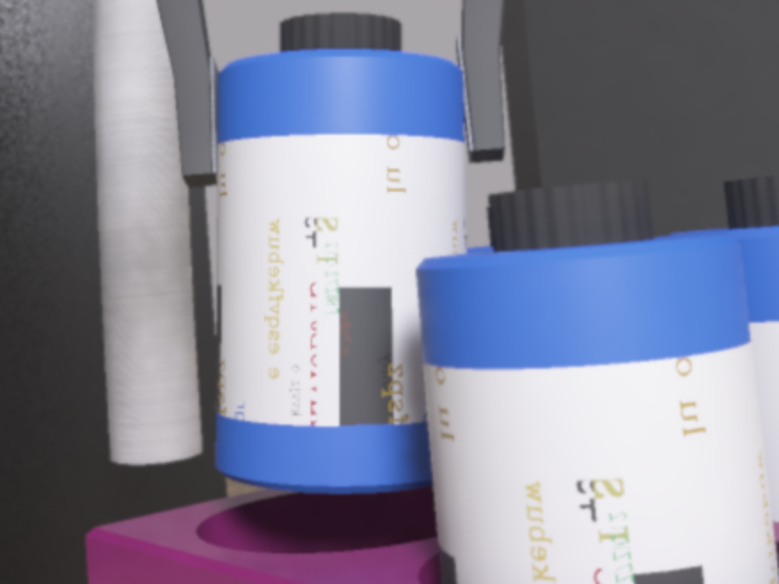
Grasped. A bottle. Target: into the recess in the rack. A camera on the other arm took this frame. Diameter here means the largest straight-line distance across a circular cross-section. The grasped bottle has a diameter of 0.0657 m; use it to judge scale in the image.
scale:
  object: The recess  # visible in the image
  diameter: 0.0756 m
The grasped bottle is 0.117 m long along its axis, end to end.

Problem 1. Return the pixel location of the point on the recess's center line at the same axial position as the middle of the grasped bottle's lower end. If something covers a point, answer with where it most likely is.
(341, 474)
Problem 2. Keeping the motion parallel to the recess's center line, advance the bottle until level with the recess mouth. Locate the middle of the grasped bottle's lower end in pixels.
(346, 509)
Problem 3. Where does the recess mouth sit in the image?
(345, 515)
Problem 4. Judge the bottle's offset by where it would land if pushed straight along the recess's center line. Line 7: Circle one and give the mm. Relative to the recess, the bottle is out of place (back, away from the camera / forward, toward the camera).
Back, away from the camera, 6.3 mm
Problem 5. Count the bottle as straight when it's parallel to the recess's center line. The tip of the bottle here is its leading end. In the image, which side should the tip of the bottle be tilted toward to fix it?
Right
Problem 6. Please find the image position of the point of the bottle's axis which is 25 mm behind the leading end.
(342, 372)
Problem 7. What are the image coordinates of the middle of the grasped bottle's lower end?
(342, 470)
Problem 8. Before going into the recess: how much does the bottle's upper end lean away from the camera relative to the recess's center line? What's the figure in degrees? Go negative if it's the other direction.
0
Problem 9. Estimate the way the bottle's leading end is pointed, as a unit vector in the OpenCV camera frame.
[0.01, 0.99, -0.10]
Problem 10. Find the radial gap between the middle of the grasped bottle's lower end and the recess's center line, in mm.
6.3
